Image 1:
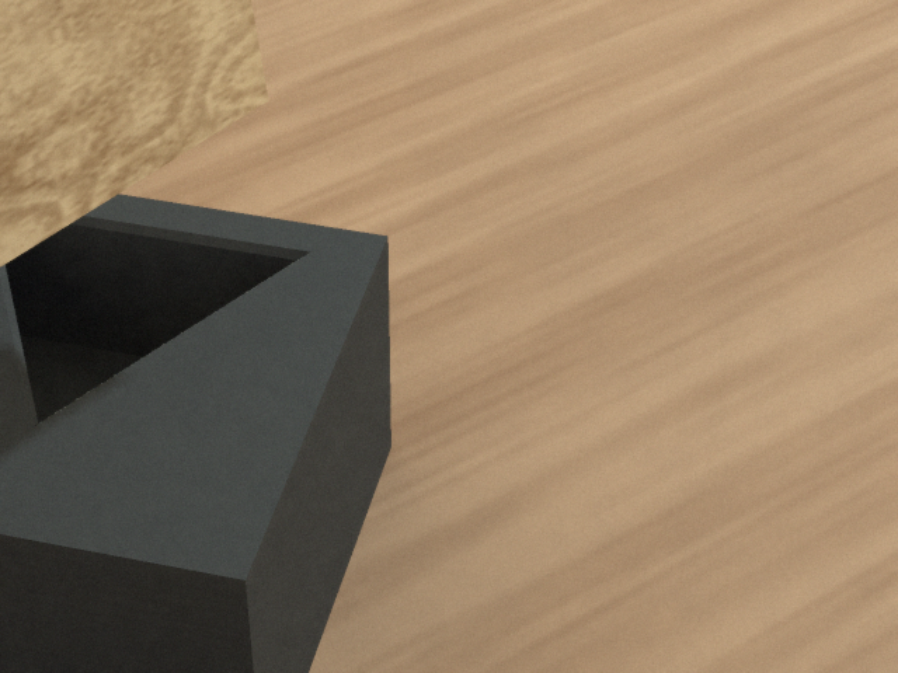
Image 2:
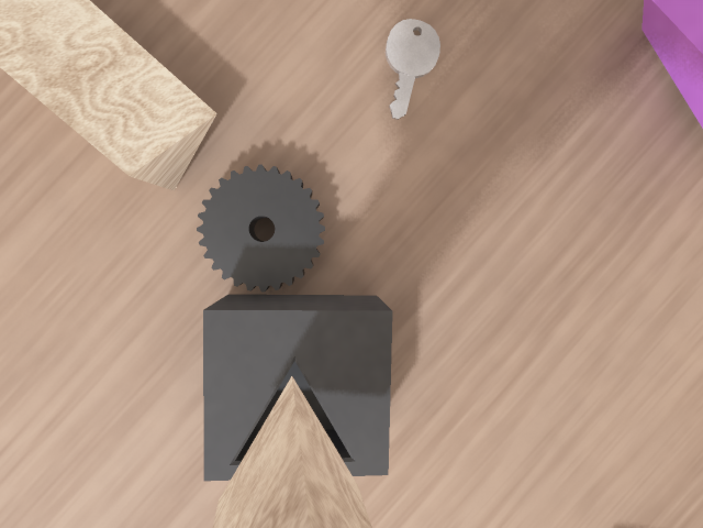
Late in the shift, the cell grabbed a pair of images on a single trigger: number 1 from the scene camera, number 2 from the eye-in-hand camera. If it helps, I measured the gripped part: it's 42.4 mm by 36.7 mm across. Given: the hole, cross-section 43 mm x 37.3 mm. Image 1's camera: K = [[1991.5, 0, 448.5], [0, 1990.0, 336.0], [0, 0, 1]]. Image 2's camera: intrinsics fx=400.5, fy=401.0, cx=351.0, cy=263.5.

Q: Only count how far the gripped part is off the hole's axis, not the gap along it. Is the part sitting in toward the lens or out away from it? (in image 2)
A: in

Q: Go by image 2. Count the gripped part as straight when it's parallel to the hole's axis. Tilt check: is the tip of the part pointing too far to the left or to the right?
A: left
